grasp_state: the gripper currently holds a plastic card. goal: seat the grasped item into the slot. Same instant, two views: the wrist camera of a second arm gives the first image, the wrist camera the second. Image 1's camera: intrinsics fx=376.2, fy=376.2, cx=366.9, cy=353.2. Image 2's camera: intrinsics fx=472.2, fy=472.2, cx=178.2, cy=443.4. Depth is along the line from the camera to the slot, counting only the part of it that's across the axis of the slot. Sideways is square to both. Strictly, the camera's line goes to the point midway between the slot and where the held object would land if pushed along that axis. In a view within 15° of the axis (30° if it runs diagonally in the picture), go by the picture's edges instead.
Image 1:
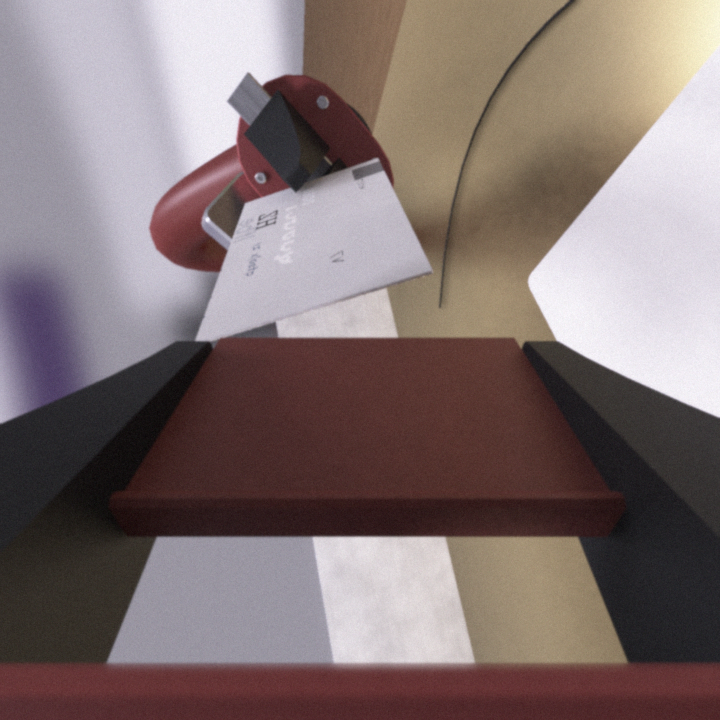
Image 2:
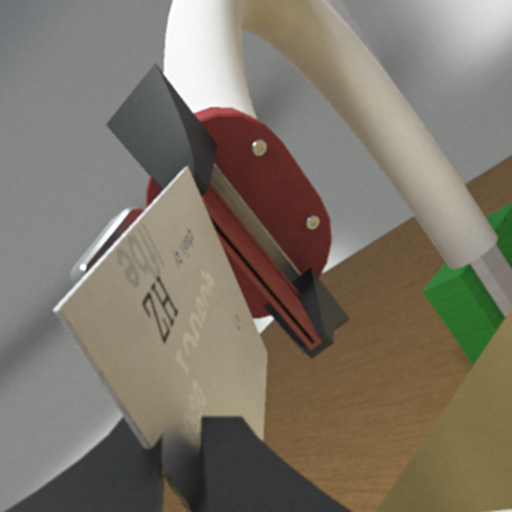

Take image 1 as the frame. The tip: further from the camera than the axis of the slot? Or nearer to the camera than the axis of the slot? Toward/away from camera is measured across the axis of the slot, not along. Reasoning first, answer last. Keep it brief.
Image 1: tip at [310, 309], slot at [367, 346]
Image 2: tip at [230, 270], slot at [262, 282]
Let g be the gap along the axis, d the offset away from image 1's camera, and s the offset to the right in image 1
s ≈ -12.6 mm
In image 1 it looks 7.9 mm out along the axis: 0.54 g - 0.83 d - 0.13 s = 7.9
In image 2 it looks -6.5 mm across the axis (right is positive): 0.91 d + 0.42 s = -6.5
Solving: g = 9.6 mm, d = -1.3 mm
Answer: Nearer
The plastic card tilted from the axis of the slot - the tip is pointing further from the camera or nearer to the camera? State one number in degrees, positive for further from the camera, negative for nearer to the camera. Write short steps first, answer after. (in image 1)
Tip at [310, 309]
50 mm back along its center line: [310, 218]
If it were straight, that would be at [329, 239]
The difference has a component of 17.9 px nearer to the camera
At about 3.16 px/mm, that's 17.9 / 3.16 = 5.7 mm
Its rear end leans asin(5.7 / 50) = 7° that way, so its tip points further from the camera
Answer: 7
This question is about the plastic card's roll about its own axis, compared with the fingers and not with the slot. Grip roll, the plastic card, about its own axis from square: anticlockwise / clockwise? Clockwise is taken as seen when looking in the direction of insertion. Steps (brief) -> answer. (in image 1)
Across its tip, its midline runs from [201, 343] to [426, 274]
Square in the fingers, that would run from [239, 375] to [400, 225]
So it's rolled about 28° anticlockwise
Answer: Anticlockwise
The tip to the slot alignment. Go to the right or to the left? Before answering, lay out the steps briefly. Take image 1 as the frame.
Tip at [310, 309], slot at [367, 346]
Gap along the axis ≈ 9.5 mm
Pushed straight in, it lands at [303, 332]
Its miss has a component of 64.7 px to the left
Scale that way ≈ 5.14 px/mm
Offset = 64.7 / 5.14 = 12.6 mm
Answer: Right
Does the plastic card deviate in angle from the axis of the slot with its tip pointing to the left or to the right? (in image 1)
Right
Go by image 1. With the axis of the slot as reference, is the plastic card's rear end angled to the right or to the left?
Left
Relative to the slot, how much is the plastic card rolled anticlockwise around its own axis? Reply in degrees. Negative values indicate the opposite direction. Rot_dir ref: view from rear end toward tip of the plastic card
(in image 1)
-16
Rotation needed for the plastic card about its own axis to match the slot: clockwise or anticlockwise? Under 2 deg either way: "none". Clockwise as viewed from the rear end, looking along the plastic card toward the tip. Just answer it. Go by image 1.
Anticlockwise
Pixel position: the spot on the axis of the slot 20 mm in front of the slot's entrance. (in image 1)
[367, 302]
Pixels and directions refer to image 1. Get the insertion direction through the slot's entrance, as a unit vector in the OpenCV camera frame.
[0.00, 0.56, -0.83]
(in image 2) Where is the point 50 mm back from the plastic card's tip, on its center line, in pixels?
[208, 358]
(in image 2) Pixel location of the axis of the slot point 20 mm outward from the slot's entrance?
[273, 308]
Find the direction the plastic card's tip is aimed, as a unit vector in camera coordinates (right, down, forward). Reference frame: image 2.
[0.17, -0.62, 0.77]
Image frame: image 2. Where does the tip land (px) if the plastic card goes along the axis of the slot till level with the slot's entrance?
[227, 259]
